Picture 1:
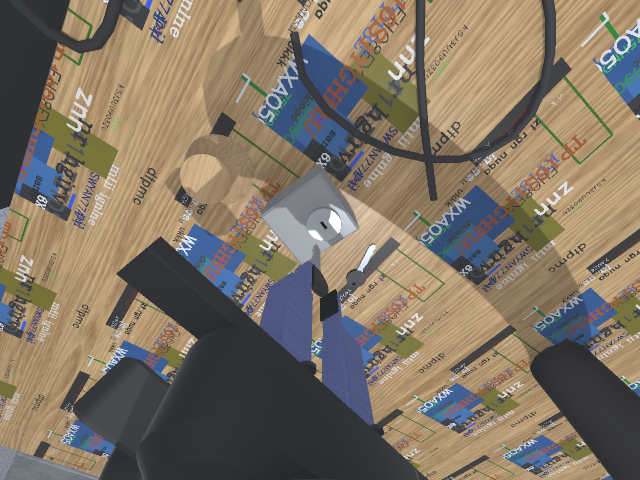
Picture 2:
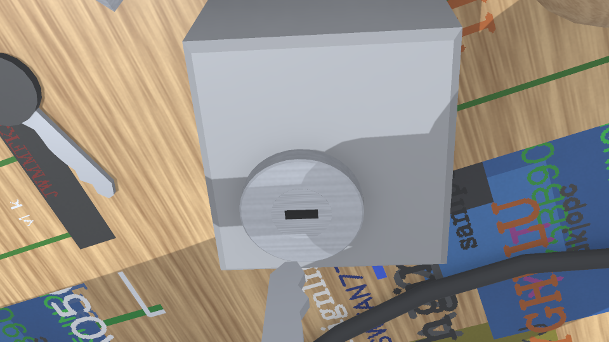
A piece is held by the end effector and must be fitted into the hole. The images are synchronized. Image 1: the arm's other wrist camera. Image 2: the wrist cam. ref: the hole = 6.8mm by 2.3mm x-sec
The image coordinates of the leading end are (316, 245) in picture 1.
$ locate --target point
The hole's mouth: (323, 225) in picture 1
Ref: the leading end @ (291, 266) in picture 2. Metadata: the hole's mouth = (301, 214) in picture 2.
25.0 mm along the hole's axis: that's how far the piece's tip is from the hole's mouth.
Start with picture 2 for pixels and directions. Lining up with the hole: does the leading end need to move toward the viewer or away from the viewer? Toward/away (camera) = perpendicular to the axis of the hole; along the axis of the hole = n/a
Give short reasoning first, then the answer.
Picture 2: leading end at (291, 266), hole at (301, 214)
Picture 1: leading end at (316, 245), hole at (323, 225)
Let g be the gap along the axis, d the offset away from picture 2's camera, and s the offset to the right in picture 2
s ≈ -1.1 mm
In picture 2 it looks 8.6 mm out along the axis: 0.57 g + 0.82 d + 0.01 s = 8.6
In picture 1 it looks 13.2 mm out along the axis: 0.39 g - 0.39 d - 0.84 s = 13.2
Solving: g = 24.8 mm, d = -6.7 mm
Final answer: away

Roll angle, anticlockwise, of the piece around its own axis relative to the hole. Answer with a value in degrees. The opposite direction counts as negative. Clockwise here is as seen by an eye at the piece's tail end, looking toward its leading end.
2
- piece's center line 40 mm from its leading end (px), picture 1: (315, 280)
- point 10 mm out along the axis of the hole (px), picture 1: (324, 230)
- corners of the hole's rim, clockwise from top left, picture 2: (284, 210), (317, 209), (318, 218), (285, 219)
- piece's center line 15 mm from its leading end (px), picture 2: (286, 332)
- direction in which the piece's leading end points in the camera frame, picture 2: [0.03, -0.51, 0.86]
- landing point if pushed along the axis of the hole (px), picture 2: (297, 186)
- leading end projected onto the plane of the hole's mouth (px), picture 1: (316, 230)
